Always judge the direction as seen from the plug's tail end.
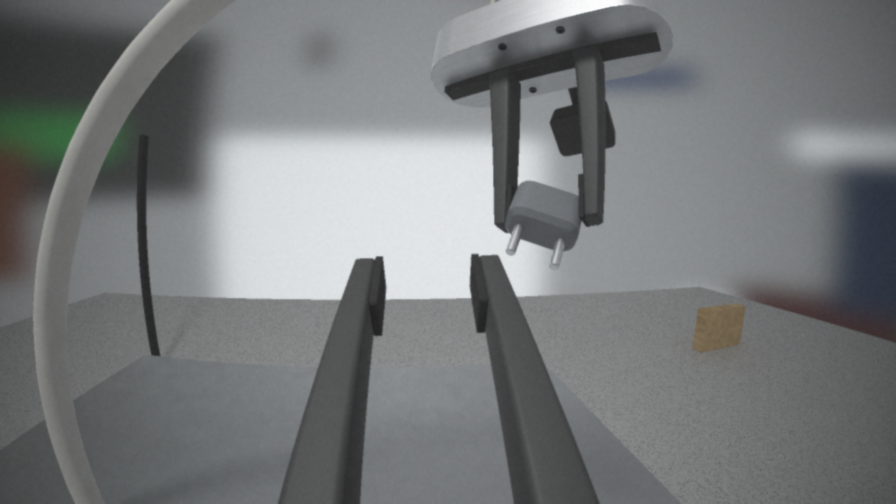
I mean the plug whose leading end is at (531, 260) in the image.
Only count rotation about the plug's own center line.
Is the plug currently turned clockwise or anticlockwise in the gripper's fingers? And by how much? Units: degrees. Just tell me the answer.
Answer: 31° anticlockwise
